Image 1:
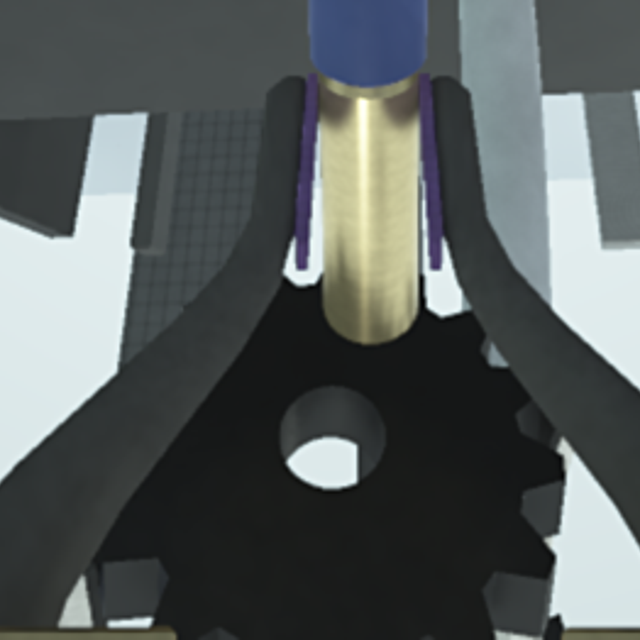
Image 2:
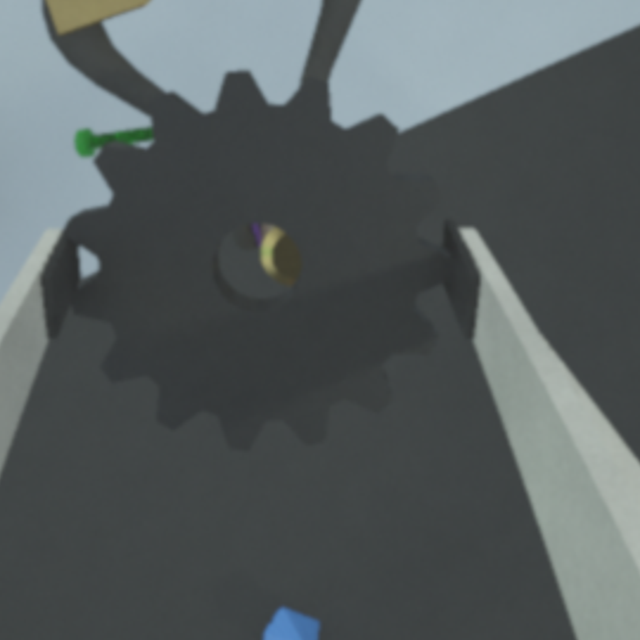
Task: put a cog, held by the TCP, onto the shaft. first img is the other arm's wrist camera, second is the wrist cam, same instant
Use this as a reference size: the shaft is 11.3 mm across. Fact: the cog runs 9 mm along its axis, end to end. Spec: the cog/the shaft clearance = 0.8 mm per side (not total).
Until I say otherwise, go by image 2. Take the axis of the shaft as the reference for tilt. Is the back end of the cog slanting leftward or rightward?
It slants leftward.

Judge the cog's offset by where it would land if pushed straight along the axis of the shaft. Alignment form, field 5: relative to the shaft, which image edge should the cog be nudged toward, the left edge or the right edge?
Right edge

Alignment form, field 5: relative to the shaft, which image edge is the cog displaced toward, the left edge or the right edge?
Left edge

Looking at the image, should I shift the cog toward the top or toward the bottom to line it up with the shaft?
Shift it toward the bottom of the image.
